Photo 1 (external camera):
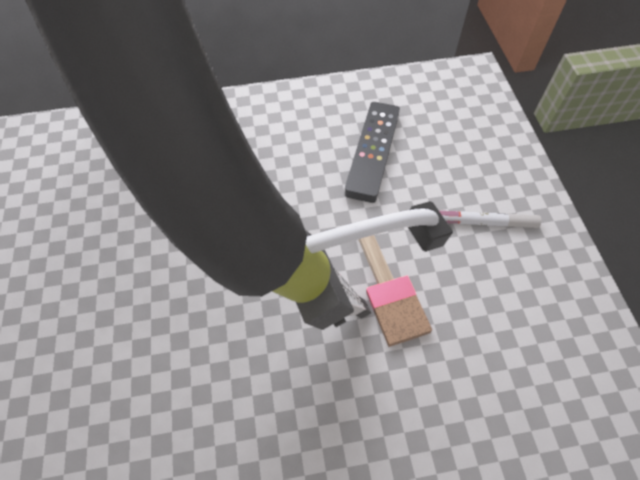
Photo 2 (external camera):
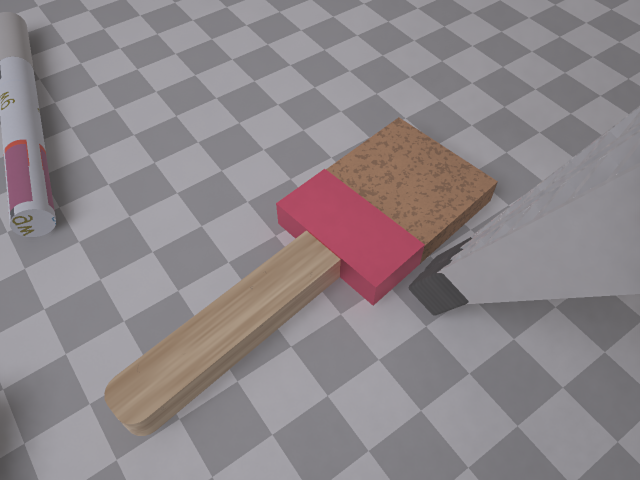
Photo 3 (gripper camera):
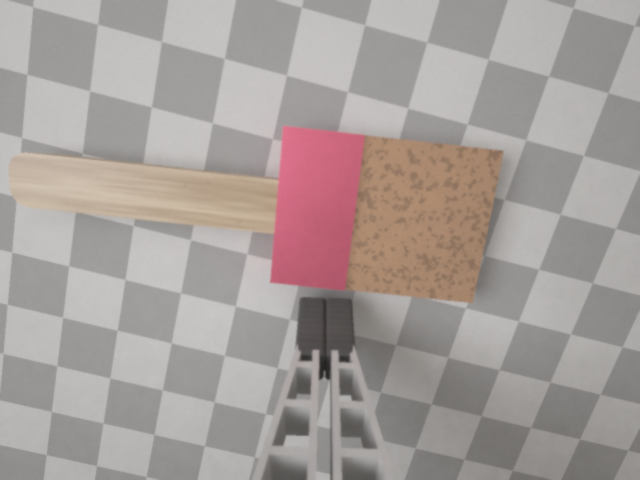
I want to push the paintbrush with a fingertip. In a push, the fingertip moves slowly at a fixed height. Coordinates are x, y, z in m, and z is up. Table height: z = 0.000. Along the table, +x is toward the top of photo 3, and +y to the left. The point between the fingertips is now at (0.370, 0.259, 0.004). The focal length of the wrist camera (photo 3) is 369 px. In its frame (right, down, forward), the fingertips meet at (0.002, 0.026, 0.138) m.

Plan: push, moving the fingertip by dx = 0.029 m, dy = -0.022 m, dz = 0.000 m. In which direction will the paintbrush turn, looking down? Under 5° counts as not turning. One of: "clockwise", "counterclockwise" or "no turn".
counterclockwise
